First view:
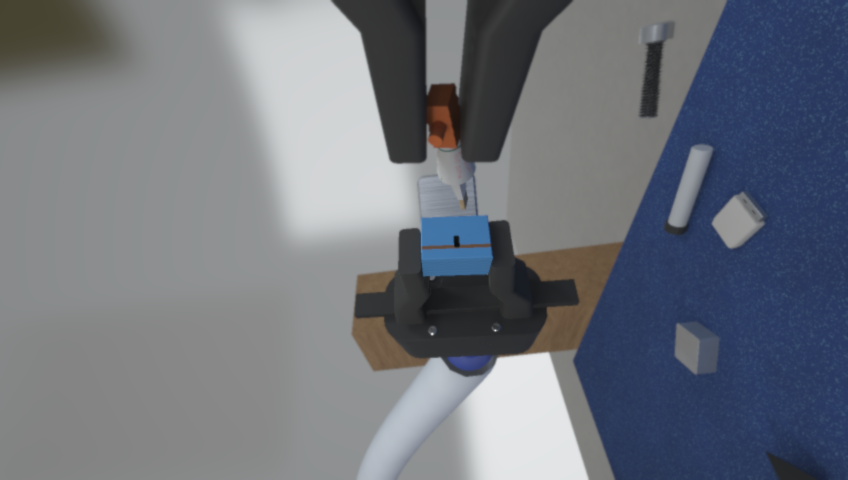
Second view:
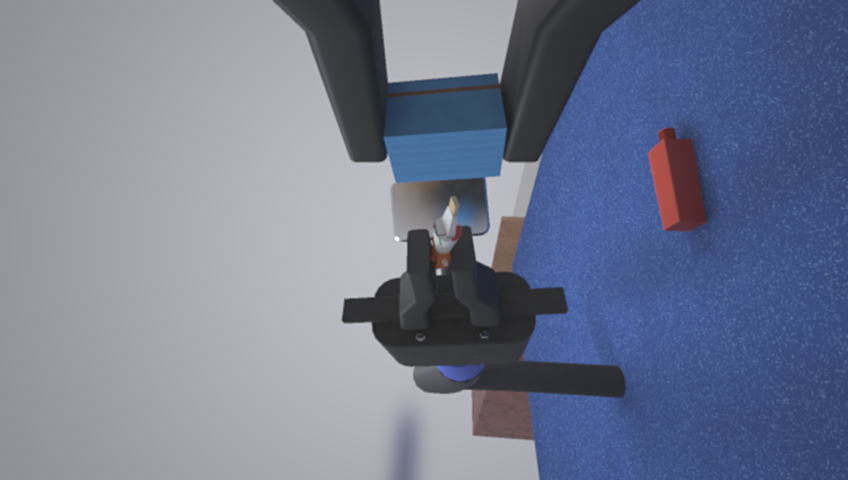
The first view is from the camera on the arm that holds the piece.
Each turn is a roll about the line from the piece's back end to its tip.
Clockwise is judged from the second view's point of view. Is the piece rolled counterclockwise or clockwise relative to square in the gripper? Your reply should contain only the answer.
Counterclockwise

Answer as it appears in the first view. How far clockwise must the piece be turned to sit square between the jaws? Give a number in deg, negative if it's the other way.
-15

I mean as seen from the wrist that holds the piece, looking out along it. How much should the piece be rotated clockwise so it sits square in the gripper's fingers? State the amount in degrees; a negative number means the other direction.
-15

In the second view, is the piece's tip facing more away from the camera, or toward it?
Toward

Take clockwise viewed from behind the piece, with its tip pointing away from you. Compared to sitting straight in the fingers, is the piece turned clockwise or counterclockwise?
Clockwise
